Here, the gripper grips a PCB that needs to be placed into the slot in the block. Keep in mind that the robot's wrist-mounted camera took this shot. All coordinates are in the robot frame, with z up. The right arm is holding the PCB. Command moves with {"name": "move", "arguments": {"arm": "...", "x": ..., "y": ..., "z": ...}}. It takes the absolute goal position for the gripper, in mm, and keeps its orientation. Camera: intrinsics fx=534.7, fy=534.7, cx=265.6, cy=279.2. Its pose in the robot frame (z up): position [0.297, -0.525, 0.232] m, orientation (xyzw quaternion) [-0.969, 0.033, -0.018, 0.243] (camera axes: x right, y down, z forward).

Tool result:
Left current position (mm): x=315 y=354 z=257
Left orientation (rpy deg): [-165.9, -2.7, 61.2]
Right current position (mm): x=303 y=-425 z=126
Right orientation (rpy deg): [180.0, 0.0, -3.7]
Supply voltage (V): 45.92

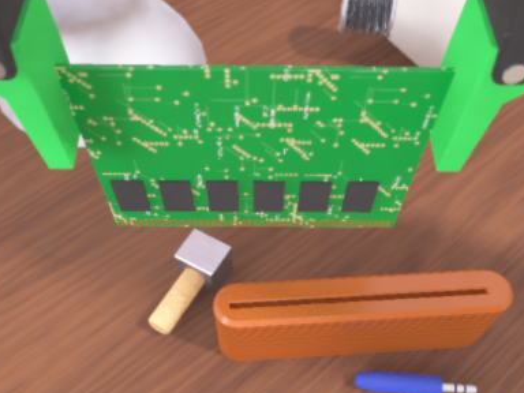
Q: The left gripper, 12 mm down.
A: {"name": "move", "arguments": {"arm": "left", "x": 315, "y": 354, "z": 245}}
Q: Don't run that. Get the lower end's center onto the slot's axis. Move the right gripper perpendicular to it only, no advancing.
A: {"name": "move", "arguments": {"arm": "right", "x": 339, "y": -445, "z": 126}}
